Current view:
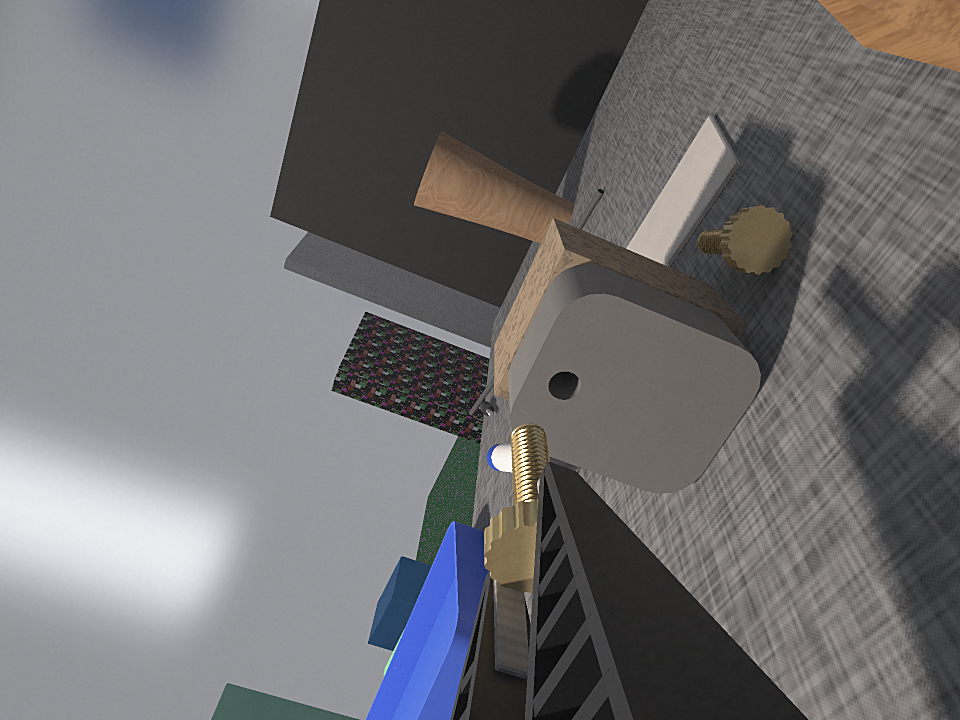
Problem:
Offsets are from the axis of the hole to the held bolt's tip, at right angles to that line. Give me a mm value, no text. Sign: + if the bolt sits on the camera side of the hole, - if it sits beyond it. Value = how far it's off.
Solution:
6.4
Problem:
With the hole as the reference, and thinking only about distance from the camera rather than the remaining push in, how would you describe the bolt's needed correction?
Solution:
Further from the camera
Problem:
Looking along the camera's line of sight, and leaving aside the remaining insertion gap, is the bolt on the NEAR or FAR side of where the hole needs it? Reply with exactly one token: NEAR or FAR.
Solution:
NEAR
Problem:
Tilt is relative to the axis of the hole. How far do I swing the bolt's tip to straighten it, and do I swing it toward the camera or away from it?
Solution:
8°, away from the camera
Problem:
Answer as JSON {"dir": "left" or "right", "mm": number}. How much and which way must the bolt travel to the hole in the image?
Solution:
{"dir": "right", "mm": 10.3}
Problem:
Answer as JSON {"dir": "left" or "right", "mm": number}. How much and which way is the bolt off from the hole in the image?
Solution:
{"dir": "left", "mm": 10.3}
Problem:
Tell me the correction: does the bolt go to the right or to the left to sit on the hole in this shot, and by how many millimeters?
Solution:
To the right, 10.3 millimeters
